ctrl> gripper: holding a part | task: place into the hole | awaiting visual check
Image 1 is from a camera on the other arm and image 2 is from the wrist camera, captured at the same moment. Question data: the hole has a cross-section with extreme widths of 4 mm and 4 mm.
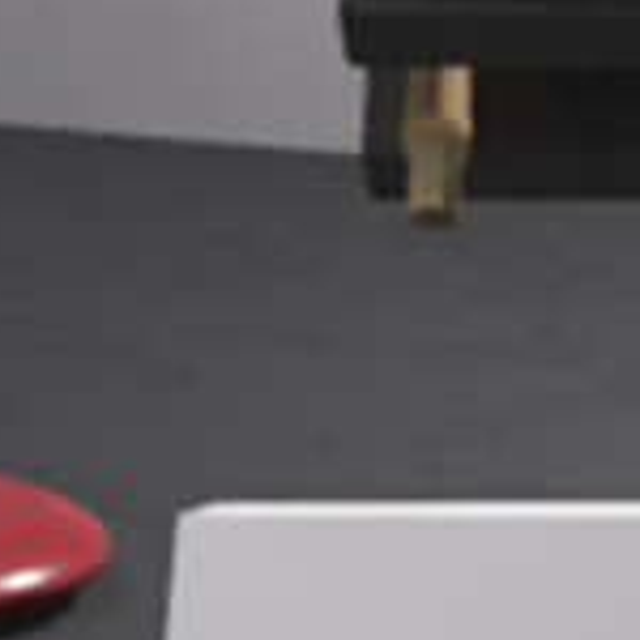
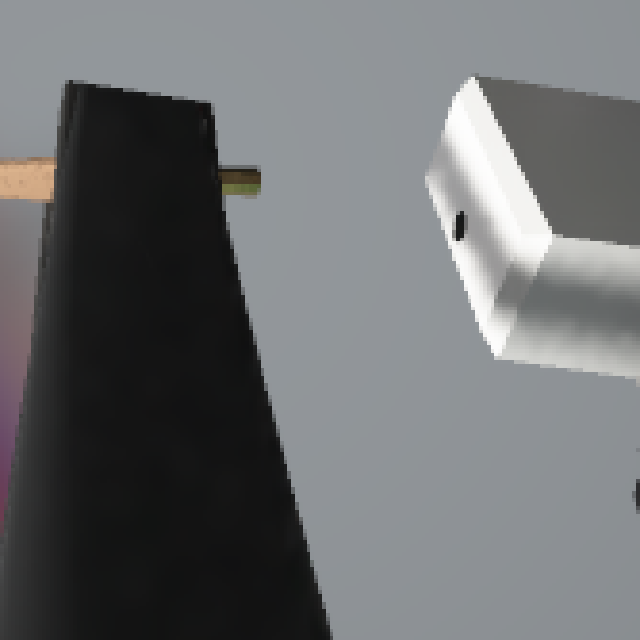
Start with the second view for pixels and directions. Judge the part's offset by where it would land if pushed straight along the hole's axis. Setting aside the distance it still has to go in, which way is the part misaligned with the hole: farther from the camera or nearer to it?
Farther
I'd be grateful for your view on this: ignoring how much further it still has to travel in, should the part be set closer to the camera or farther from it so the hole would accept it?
closer
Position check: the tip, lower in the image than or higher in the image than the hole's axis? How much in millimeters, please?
1.9 mm higher
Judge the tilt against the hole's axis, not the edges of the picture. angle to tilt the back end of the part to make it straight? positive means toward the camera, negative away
+5.3°
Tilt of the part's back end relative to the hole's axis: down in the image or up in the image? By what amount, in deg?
7.7 deg down
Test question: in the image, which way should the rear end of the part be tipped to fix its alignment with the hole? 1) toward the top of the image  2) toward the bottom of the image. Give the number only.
1
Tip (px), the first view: [435, 218]
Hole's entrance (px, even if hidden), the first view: [472, 532]
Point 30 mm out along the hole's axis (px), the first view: [486, 171]
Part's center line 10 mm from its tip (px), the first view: [437, 93]
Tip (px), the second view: [258, 182]
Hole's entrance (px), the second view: [459, 227]
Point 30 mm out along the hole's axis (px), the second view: [229, 193]
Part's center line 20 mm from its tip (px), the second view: [101, 180]
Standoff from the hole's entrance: 25.9 mm
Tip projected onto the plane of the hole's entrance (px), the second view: [453, 211]
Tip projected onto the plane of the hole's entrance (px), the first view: [420, 532]
